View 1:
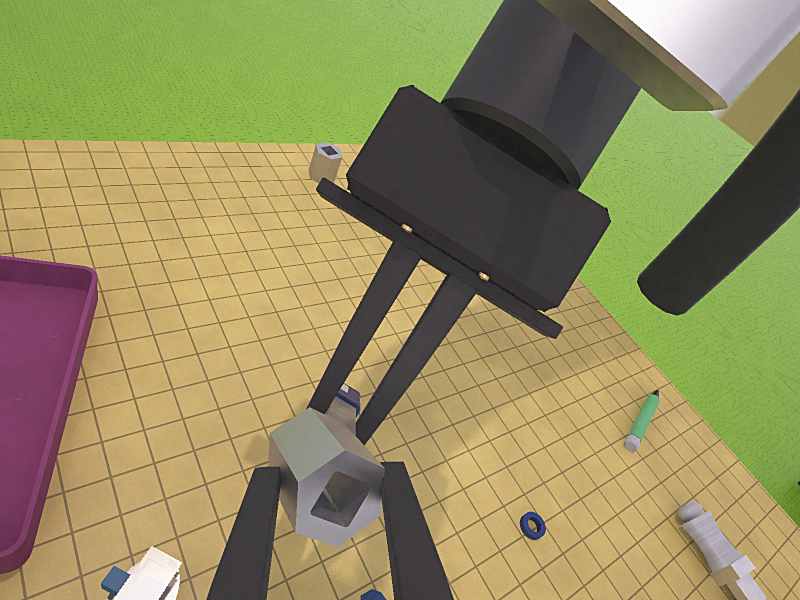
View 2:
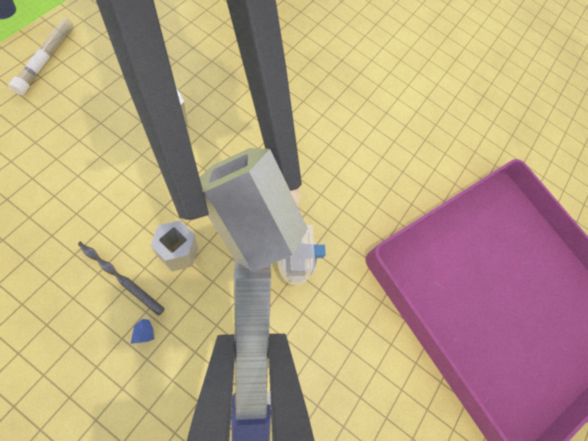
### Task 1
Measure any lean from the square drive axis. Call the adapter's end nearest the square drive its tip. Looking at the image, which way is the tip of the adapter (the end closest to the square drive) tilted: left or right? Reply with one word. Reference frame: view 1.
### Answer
left
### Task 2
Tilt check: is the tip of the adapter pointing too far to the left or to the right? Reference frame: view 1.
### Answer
left
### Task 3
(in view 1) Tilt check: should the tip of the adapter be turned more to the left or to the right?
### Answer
right
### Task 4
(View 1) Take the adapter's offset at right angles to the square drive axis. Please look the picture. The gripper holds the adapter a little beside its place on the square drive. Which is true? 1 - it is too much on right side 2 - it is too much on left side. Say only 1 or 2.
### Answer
2
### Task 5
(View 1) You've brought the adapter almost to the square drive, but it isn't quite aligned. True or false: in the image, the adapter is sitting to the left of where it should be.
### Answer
True
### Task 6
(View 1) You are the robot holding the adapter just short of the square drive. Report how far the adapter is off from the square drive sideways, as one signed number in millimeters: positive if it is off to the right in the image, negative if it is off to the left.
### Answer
-6.9 mm
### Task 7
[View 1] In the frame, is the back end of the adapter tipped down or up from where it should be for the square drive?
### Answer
down
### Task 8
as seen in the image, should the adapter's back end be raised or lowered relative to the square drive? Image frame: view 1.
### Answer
it should be raised.
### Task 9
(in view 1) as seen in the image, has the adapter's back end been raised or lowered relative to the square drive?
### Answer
it's been lowered.
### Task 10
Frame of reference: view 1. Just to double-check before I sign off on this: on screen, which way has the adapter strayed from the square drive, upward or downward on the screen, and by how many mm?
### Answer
Upward, 1.1 mm
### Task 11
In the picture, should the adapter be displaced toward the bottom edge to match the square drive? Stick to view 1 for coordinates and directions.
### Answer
Yes
